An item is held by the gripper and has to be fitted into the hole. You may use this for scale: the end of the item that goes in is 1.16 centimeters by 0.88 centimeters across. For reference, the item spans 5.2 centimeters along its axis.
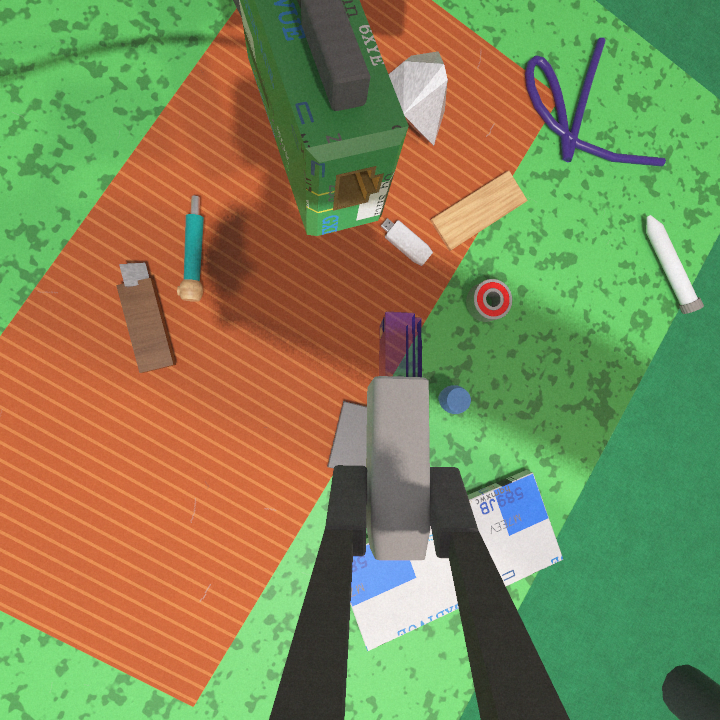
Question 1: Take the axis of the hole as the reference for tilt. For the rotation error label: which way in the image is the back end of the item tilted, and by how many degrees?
Left, 19°
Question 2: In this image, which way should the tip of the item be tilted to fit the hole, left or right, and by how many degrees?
Left, 19 degrees
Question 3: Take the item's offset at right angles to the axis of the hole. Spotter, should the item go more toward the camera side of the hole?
Yes
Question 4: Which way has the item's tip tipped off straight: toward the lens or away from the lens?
Away from the lens, by 5°.
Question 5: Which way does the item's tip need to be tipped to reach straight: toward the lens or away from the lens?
Toward the lens, by 5°.
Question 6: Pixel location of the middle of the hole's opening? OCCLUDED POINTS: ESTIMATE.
x=353, y=189
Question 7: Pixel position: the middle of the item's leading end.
x=396, y=319
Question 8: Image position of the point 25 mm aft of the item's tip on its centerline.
x=396, y=426
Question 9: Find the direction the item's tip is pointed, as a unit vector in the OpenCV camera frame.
[0.02, -0.98, 0.20]
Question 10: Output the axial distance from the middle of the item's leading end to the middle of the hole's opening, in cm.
2.8 cm
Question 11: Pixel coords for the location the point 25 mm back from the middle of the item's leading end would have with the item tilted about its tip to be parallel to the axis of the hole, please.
x=432, y=420
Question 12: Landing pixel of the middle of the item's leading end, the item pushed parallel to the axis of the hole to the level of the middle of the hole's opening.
x=358, y=213
